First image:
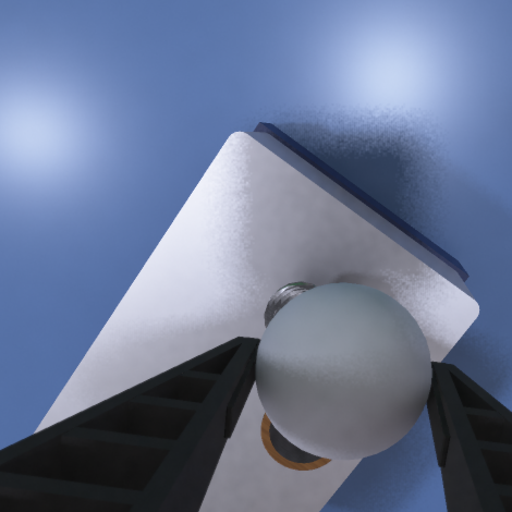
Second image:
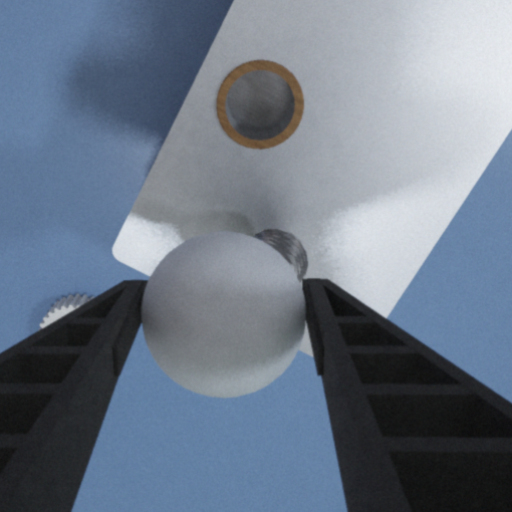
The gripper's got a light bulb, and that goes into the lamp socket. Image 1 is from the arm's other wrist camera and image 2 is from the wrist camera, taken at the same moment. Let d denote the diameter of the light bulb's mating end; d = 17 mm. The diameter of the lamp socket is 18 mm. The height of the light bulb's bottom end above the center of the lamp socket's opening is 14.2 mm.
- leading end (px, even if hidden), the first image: (297, 314)
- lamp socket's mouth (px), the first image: (301, 433)
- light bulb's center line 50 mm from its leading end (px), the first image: (364, 396)
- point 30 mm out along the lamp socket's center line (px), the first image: (290, 486)
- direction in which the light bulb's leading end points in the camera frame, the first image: [-0.27, -0.28, 0.92]
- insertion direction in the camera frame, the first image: [0.06, -0.24, 0.97]
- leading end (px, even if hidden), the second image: (277, 258)
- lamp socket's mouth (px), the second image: (260, 105)
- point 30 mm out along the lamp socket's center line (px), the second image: (262, 120)
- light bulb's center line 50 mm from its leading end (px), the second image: (198, 338)
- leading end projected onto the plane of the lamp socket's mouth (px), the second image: (275, 241)
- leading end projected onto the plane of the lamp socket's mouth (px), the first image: (302, 300)
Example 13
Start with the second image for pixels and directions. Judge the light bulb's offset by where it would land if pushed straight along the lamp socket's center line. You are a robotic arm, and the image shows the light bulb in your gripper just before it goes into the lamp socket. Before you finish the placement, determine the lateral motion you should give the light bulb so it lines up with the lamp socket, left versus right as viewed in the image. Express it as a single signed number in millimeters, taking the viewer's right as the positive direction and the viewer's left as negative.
-5.1 mm
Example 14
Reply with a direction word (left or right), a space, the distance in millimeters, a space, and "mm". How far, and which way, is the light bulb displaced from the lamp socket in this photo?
right 5.1 mm
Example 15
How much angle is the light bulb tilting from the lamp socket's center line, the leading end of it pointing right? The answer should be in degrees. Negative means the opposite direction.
19
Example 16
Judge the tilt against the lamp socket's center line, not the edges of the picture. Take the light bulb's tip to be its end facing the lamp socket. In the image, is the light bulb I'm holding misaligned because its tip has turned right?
Yes
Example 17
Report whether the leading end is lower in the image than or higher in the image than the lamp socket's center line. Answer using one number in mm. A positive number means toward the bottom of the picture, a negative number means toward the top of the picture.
36.8
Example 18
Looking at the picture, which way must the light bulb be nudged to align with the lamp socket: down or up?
Up
